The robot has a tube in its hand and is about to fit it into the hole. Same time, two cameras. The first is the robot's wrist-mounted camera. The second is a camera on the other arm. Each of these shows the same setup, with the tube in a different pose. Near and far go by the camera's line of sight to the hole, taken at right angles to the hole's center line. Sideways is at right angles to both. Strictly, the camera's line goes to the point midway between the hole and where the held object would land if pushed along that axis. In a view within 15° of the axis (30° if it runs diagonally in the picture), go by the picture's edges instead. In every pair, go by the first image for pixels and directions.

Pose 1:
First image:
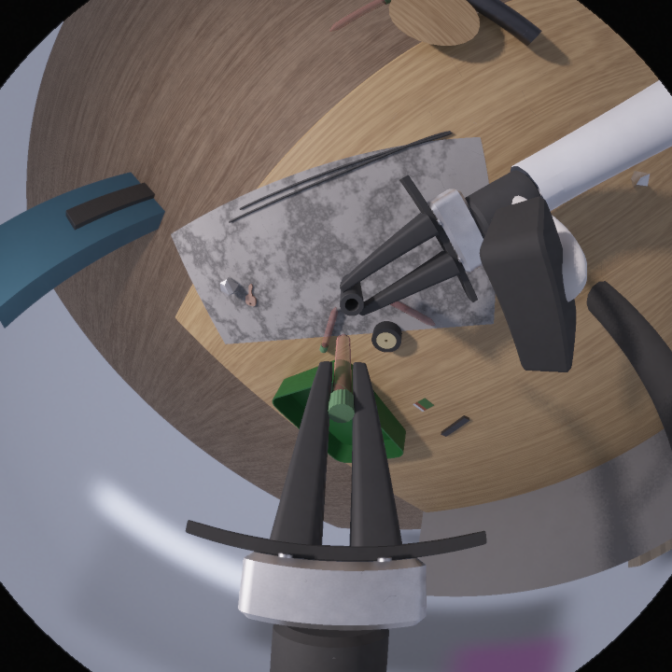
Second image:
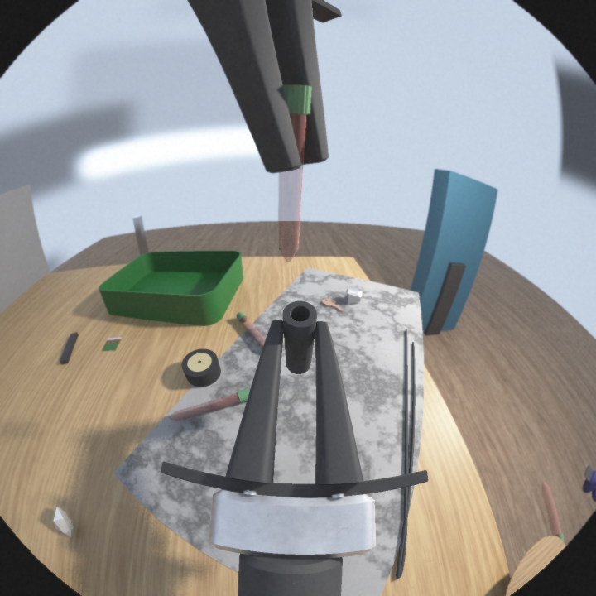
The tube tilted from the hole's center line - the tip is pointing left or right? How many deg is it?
0°
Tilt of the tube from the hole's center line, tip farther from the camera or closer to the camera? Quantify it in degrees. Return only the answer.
Farther, 3°
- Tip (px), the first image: [343, 335]
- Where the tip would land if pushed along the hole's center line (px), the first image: [344, 319]
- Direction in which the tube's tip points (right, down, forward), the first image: [0.05, -0.43, 0.90]

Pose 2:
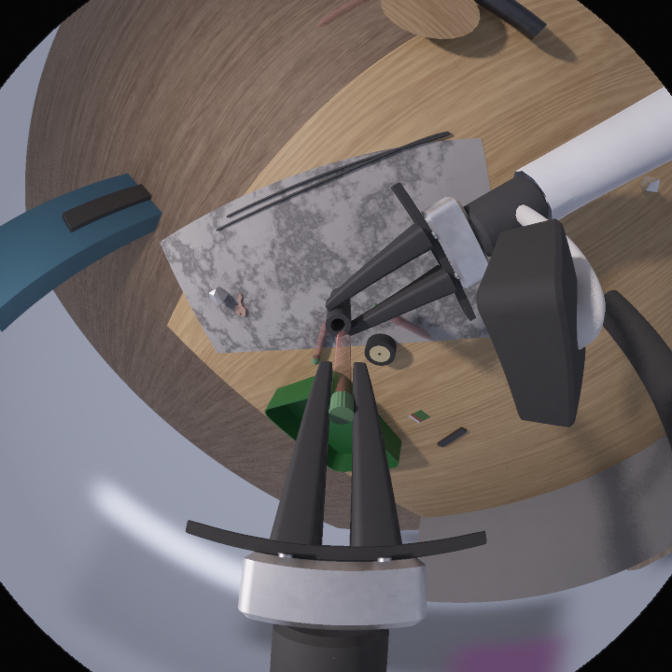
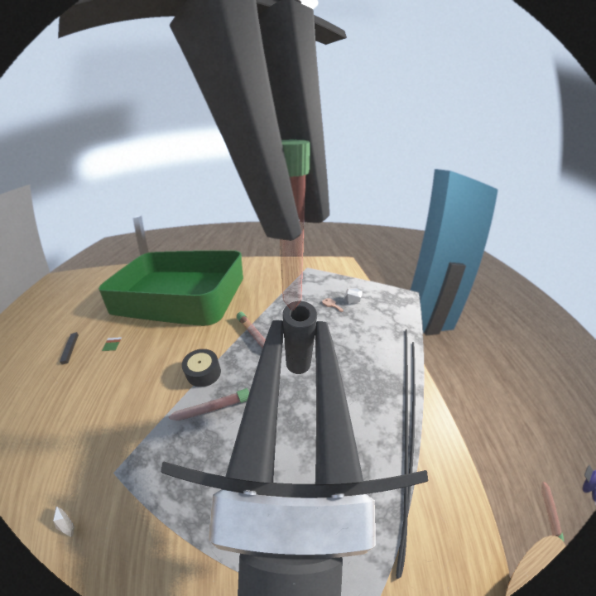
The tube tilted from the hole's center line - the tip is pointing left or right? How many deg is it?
0°
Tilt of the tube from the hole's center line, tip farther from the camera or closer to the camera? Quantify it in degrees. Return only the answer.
0°
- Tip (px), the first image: [343, 332]
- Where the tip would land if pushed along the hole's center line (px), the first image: [343, 328]
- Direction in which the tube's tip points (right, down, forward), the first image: [0.05, -0.47, 0.88]

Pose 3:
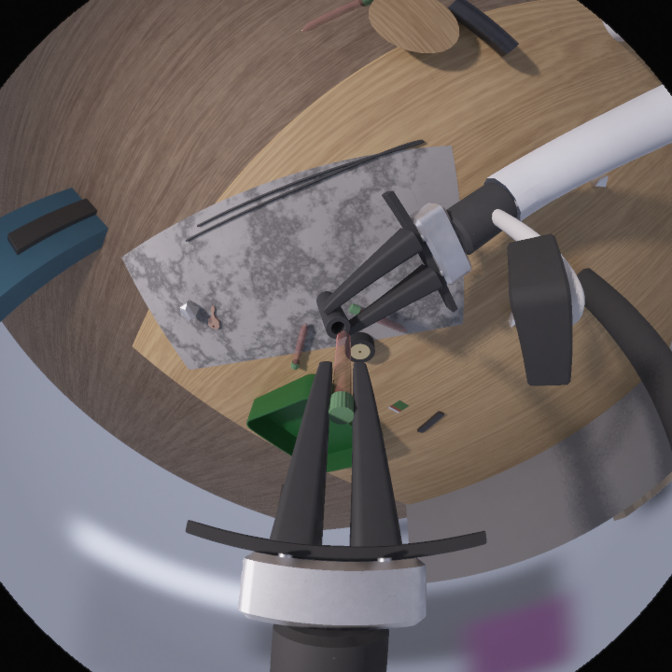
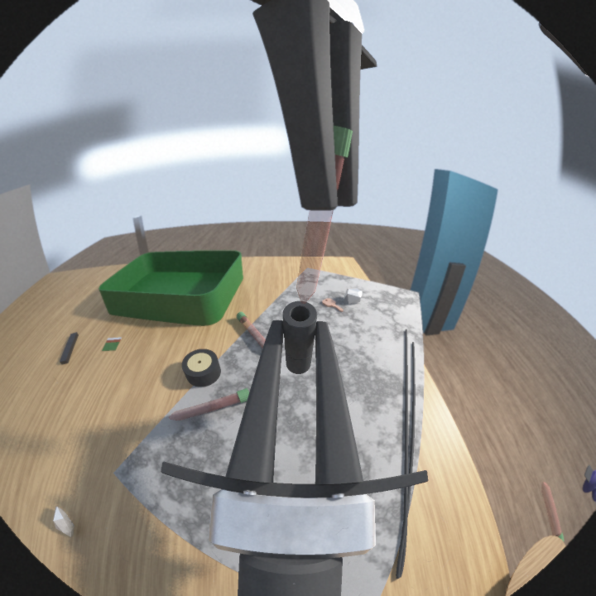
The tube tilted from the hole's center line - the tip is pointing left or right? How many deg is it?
Right, 12°
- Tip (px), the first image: [343, 332]
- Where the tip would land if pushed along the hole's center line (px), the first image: [340, 324]
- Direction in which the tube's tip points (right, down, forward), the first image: [0.05, -0.47, 0.88]

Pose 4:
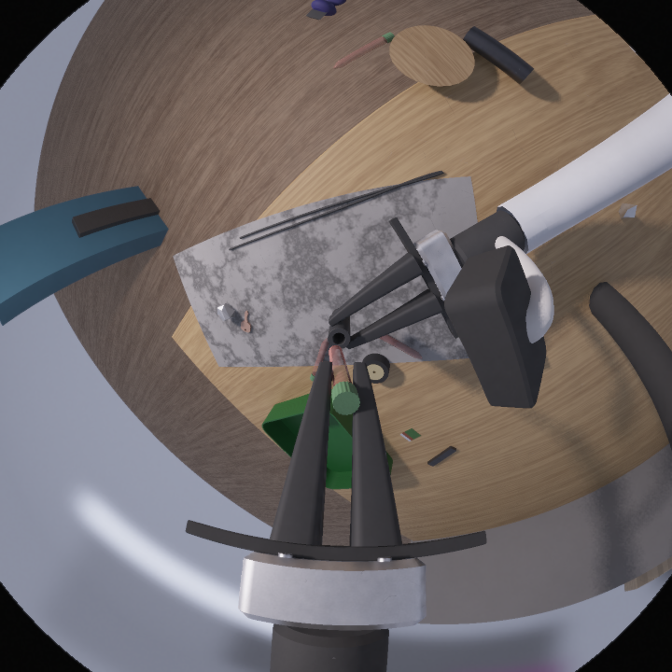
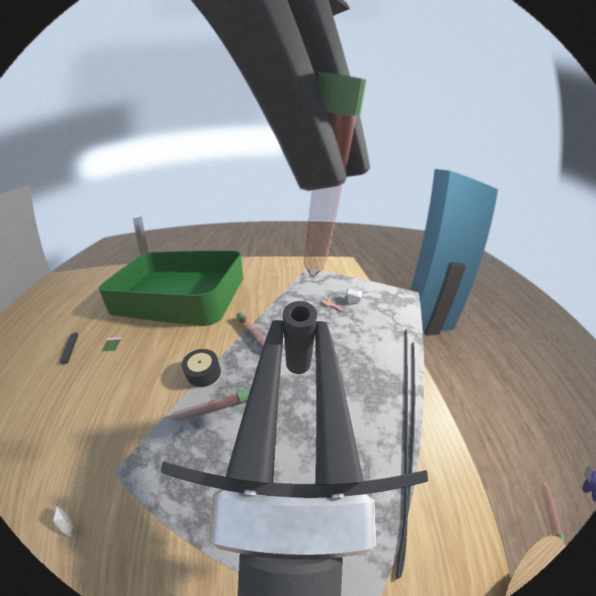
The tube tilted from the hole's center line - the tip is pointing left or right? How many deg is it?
Left, 5°
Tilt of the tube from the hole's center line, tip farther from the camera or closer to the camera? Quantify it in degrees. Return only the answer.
Farther, 8°
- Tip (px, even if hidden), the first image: [334, 348]
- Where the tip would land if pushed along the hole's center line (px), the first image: [336, 333]
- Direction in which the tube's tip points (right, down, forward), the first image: [-0.06, -0.25, 0.97]
